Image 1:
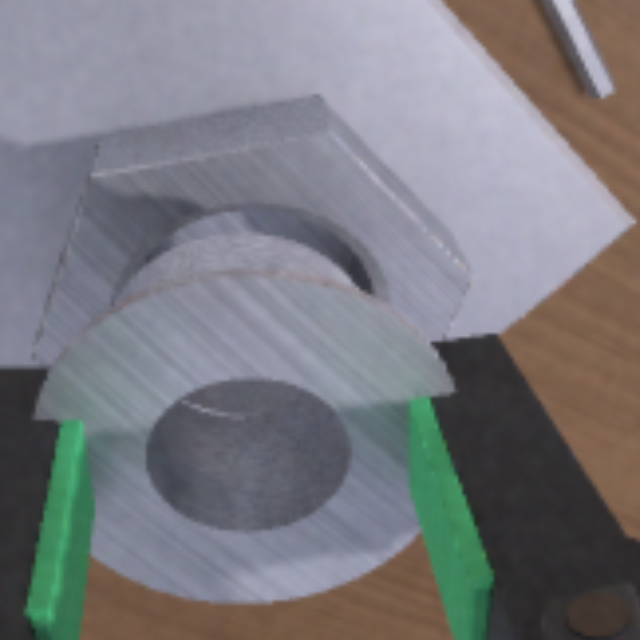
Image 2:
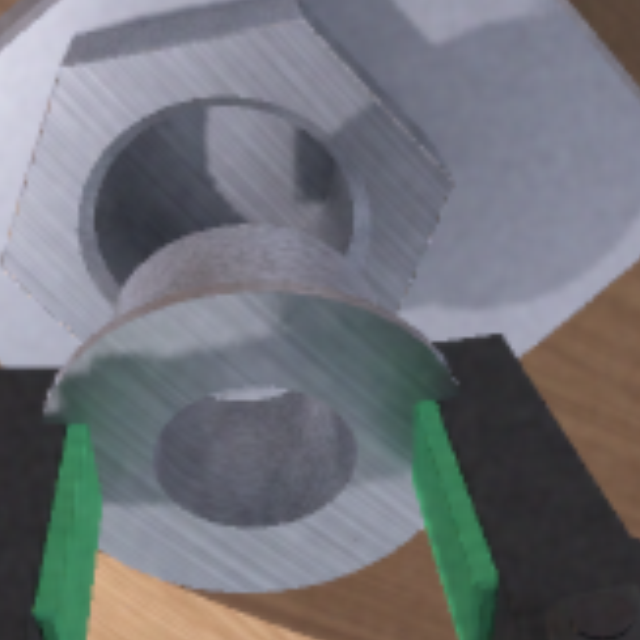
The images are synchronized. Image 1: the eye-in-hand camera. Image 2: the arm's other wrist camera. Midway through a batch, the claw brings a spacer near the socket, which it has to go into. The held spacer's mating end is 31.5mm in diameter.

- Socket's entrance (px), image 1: (251, 326)
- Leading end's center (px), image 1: (240, 350)
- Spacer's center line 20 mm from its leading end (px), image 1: (247, 445)
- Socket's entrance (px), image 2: (224, 232)
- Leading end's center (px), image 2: (245, 337)
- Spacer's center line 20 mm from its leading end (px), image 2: (254, 445)
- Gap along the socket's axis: 15.7 mm
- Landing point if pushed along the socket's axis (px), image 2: (241, 274)
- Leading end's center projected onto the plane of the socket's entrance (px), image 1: (235, 286)
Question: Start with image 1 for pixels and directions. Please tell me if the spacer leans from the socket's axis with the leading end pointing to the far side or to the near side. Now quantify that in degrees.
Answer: Far side, 2.9 deg
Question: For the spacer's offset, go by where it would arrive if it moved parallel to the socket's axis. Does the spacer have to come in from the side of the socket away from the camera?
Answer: No
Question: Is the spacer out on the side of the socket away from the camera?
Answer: No
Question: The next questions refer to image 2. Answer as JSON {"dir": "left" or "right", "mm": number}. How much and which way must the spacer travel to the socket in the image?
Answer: {"dir": "left", "mm": 1.8}
